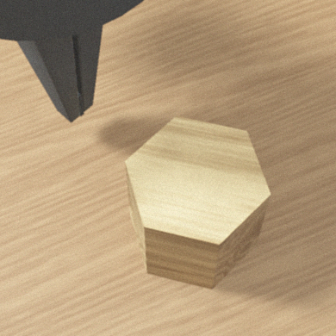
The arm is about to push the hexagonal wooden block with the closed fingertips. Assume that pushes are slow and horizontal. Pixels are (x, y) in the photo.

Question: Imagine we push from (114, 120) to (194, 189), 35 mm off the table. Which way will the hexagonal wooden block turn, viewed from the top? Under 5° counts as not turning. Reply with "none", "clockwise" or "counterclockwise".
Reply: none
